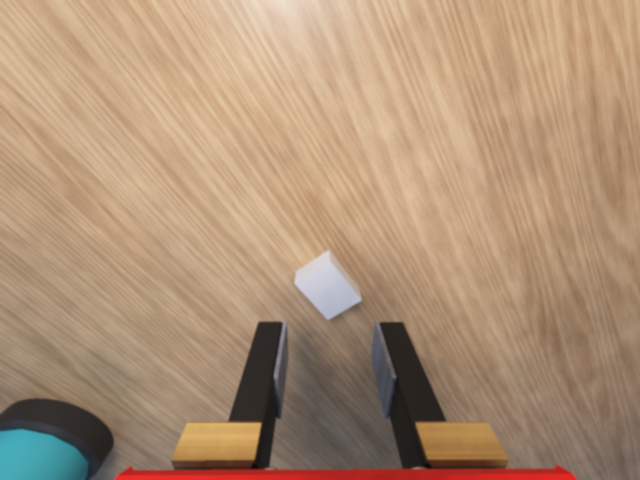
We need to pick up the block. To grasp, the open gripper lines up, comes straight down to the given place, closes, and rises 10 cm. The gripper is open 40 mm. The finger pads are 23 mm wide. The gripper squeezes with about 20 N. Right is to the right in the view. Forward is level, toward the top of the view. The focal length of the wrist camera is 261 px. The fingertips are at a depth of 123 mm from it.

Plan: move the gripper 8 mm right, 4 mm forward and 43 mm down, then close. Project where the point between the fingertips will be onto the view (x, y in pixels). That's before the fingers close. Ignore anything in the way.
(339, 282)

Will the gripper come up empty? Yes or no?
Yes

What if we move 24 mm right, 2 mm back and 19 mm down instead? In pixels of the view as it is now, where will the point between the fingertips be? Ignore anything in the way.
(372, 316)

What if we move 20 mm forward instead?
(331, 305)

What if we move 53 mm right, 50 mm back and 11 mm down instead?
(418, 389)
